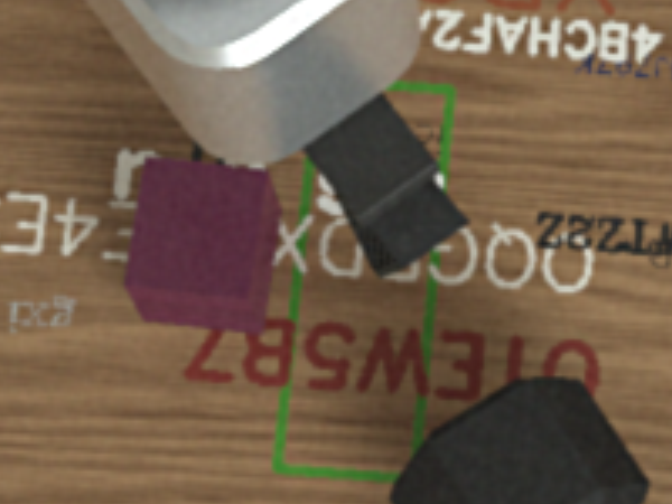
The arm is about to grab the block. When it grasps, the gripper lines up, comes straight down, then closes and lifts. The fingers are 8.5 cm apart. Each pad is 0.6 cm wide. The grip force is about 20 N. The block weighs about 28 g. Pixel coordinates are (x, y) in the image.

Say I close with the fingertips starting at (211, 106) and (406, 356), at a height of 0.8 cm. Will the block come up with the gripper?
No.
